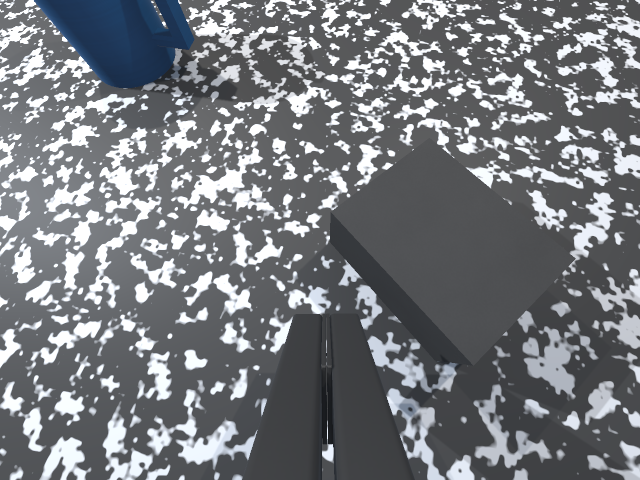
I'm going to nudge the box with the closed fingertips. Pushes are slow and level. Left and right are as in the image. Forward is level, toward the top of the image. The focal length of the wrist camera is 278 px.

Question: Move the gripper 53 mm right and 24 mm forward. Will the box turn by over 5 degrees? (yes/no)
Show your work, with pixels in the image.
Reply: The push goes from (326, 339) to (441, 284).
In the image, it goes mostly right.
The center of mass is at (432, 248). Projected to the push's height, it's at (444, 238).
The push's line passes below the center of mass.
Pushing right, below the center of mass, turns it counterclockwise.
Answer: yes
